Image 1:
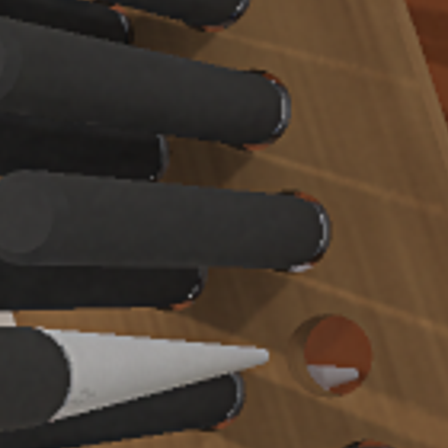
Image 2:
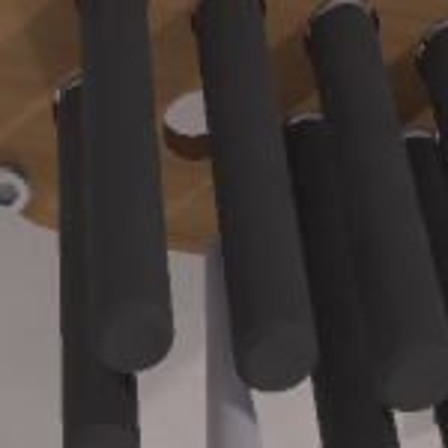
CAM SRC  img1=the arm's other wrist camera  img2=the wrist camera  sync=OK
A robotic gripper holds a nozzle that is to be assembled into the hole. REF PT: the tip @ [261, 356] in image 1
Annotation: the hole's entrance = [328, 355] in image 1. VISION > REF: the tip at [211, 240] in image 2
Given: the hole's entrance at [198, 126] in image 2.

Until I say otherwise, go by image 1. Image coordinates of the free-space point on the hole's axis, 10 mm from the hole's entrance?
[298, 358]
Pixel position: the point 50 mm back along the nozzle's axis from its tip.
[45, 374]
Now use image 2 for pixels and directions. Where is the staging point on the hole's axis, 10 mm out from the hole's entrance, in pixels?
[202, 170]
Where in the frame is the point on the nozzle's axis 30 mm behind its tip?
[229, 401]
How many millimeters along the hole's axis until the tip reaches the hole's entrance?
23.3 mm
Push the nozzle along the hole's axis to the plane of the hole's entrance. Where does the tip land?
[199, 134]
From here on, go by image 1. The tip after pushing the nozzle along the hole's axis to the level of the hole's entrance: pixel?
[336, 349]
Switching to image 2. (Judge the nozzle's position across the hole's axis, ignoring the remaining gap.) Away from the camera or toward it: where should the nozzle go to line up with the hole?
Toward it
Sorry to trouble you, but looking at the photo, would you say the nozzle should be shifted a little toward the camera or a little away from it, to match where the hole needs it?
toward
